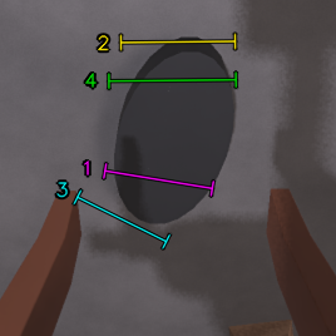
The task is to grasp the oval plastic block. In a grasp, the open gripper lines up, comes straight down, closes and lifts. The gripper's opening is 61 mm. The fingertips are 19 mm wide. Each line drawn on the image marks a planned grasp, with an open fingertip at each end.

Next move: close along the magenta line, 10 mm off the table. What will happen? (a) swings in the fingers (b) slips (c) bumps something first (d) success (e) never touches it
d
